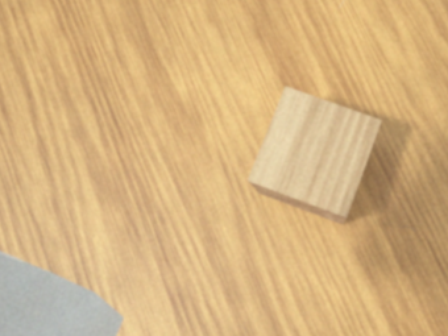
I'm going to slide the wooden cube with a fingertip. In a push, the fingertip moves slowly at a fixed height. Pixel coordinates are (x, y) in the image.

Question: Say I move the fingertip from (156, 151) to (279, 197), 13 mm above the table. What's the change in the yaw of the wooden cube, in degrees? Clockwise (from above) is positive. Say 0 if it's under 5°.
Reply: -13
